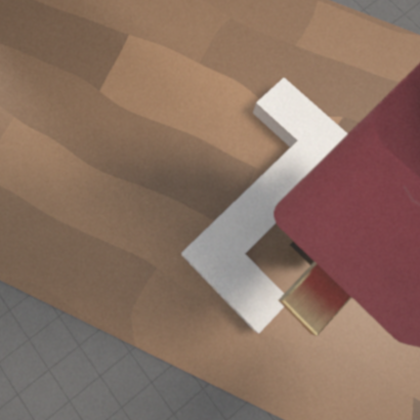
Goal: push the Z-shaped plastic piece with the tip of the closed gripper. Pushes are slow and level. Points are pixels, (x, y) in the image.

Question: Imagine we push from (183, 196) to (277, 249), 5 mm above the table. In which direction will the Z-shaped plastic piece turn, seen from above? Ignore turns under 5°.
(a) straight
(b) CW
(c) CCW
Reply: c
